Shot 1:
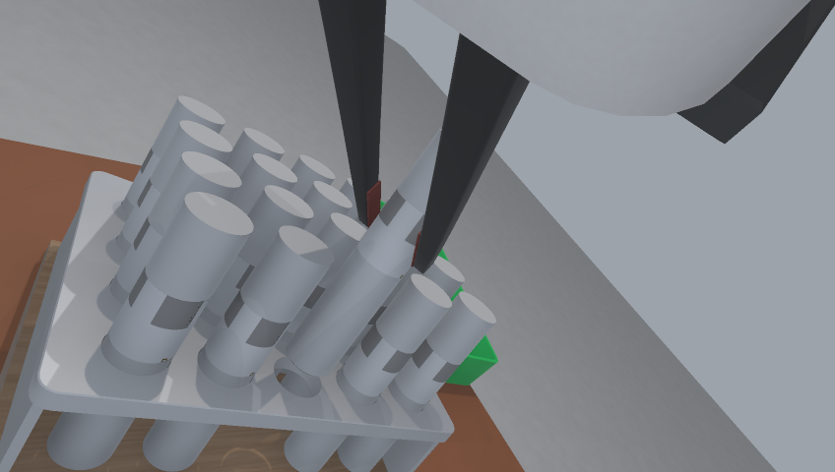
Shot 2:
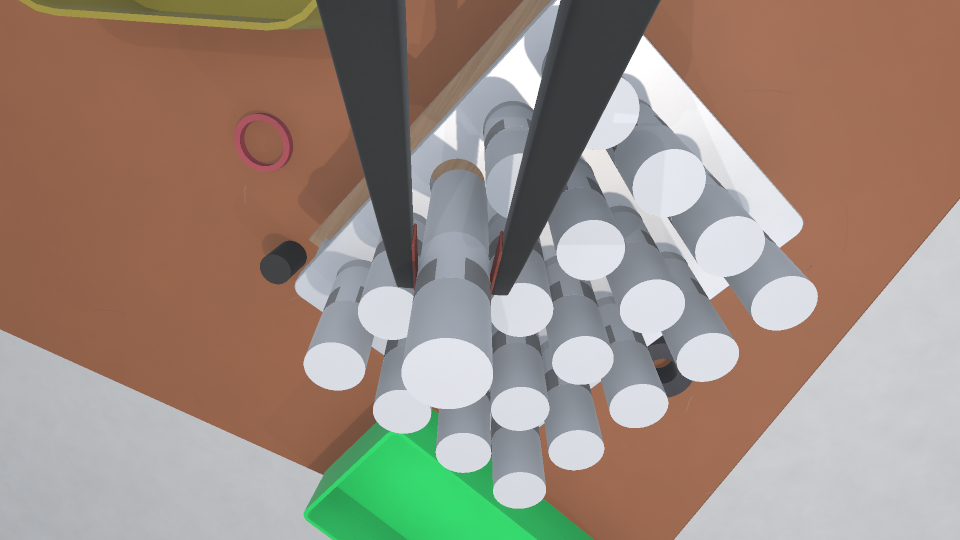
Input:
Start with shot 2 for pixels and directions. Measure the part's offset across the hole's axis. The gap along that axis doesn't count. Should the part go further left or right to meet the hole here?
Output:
left
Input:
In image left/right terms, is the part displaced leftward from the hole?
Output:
No
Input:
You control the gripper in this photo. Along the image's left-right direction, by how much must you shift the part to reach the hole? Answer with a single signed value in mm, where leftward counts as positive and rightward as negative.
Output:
+0.9 mm
